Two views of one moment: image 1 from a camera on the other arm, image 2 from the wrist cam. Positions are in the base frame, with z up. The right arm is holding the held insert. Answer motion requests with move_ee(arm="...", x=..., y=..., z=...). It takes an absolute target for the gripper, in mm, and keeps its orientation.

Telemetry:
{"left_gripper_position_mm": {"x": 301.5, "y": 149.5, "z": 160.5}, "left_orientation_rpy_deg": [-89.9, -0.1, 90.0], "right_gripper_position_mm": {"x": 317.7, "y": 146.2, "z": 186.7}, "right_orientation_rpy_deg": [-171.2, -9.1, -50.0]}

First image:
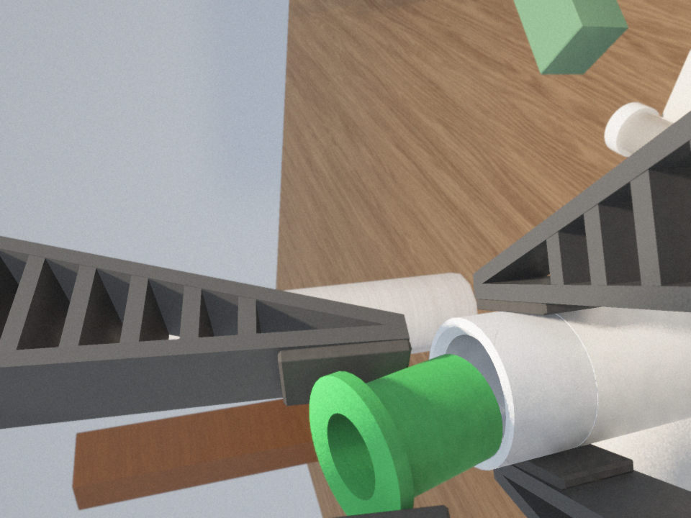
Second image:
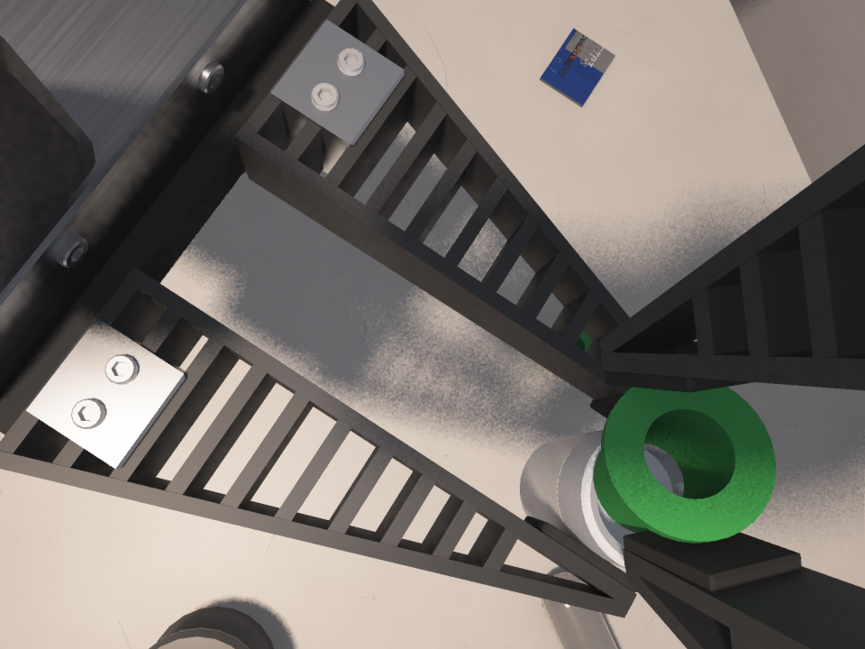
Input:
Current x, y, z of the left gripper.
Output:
{"x": 301.5, "y": 149.5, "z": 160.5}
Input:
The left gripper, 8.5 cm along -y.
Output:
move_ee(arm="left", x=301.5, y=64.5, z=160.5)
